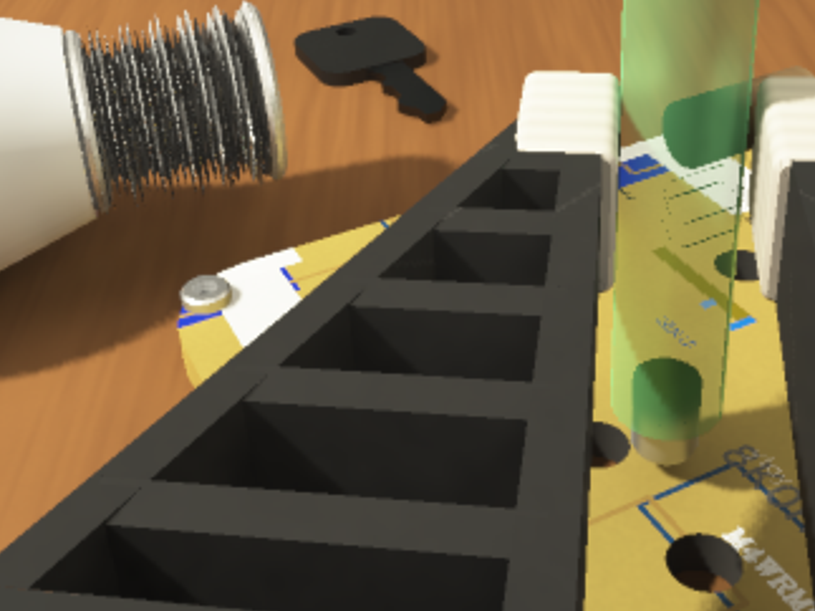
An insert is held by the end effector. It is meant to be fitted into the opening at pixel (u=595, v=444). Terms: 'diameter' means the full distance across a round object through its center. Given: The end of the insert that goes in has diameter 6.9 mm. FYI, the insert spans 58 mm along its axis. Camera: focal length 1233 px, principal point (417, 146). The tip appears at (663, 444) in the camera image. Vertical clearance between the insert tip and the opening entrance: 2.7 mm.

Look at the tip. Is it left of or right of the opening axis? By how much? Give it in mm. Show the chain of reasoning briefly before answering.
Tip at (663, 444), opening at (595, 444)
Gap along the axis ≈ 2.7 mm
Pushed straight in, it lands at (662, 464)
Its miss has a component of 67.3 px right
Scale that way ≈ 9.63 px/mm
Offset = 67.3 / 9.63 = 7.0 mm
Answer: Right, 7.0 mm

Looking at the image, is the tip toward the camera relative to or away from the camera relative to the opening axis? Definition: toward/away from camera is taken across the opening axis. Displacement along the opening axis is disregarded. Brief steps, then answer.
Tip at (663, 444), opening at (595, 444)
Gap along the axis ≈ 2.7 mm
Pushed straight in, it lands at (662, 464)
Its miss has a component of 14.2 px toward the camera
Scale that way ≈ 6.62 px/mm
Offset = 14.2 / 6.62 = 2.1 mm
Answer: Toward
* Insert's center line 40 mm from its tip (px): (684, 99)
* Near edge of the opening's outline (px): (594, 468)
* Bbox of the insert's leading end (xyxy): [634, 425, 693, 465]
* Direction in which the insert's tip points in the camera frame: [0.05, 0.87, 0.48]
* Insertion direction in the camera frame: [0.05, 0.87, 0.48]
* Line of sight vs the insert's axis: 48°
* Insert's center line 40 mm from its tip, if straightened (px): (684, 99)
